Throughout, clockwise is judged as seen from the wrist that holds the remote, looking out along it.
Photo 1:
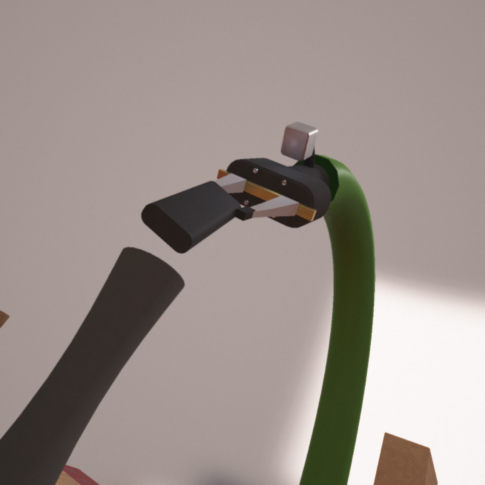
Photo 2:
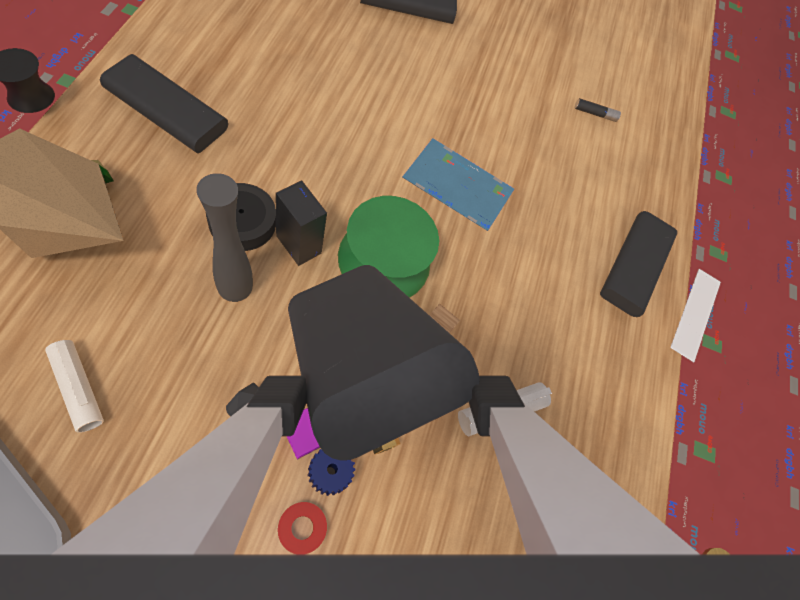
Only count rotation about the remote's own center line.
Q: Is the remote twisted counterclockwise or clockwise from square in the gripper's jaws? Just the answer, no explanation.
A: counterclockwise
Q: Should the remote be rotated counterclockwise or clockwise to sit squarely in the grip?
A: clockwise
